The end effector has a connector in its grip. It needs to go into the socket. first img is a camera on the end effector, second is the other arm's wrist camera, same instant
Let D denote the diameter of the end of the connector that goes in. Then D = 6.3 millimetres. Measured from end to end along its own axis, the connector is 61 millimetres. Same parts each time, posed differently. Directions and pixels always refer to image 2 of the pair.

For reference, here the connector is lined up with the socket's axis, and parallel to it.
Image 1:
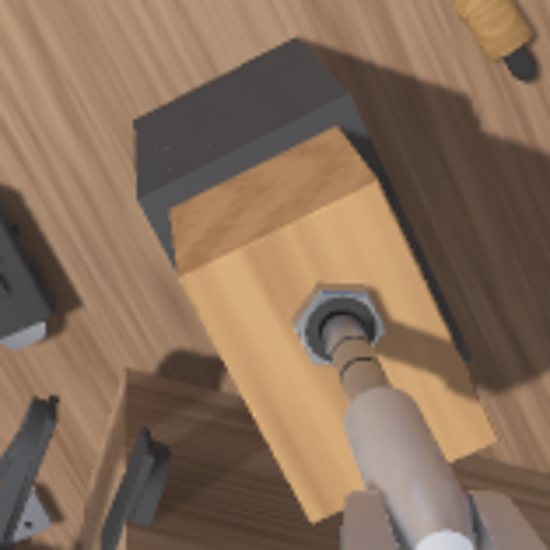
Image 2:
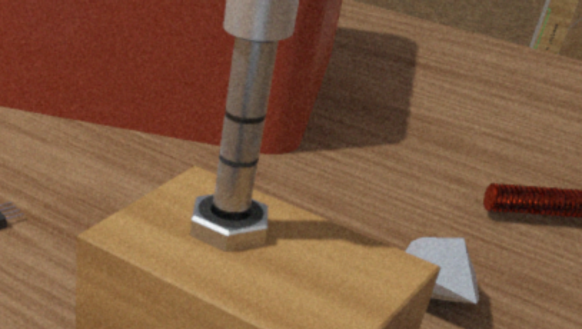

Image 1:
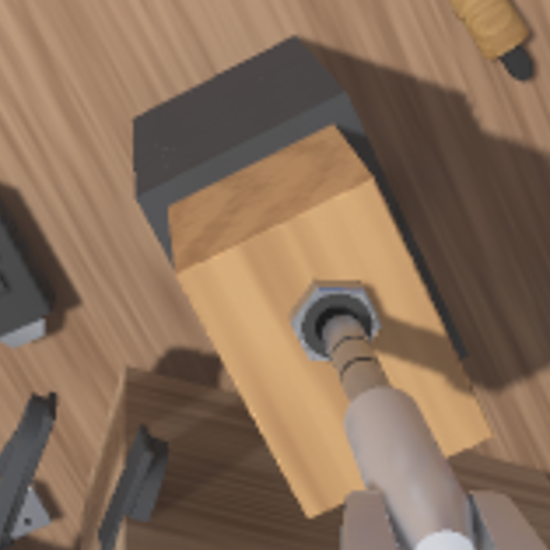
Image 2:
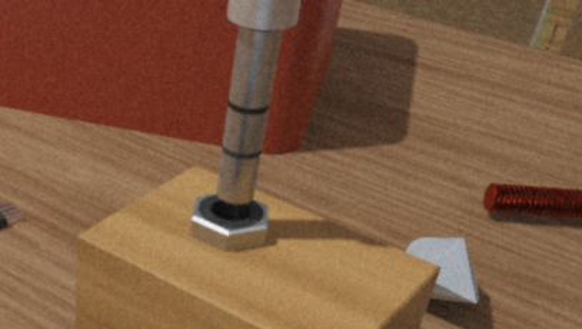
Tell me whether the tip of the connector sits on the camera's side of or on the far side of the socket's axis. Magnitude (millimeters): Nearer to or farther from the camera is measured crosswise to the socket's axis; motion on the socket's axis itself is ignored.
far side, 0.2 mm
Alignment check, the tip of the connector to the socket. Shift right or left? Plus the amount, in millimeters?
left, 0.3 mm
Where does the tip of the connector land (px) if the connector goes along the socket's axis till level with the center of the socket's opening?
[232, 210]
